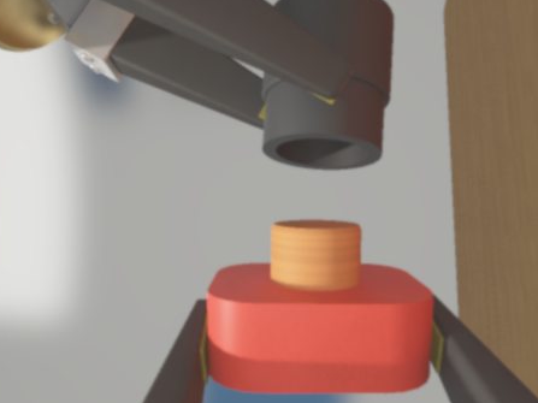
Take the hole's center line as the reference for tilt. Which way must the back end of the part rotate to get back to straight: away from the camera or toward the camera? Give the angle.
Toward the camera, 15°
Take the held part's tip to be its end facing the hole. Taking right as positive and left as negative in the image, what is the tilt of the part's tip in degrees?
-3°
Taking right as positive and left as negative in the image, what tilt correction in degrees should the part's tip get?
3°
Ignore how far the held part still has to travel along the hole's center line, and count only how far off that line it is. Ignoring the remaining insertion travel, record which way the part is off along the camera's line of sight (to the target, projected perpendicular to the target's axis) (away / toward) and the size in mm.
Toward, 10.9 mm
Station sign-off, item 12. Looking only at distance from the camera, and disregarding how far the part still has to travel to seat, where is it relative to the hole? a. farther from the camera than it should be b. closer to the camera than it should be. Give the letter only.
b
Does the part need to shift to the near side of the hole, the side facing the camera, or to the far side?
far
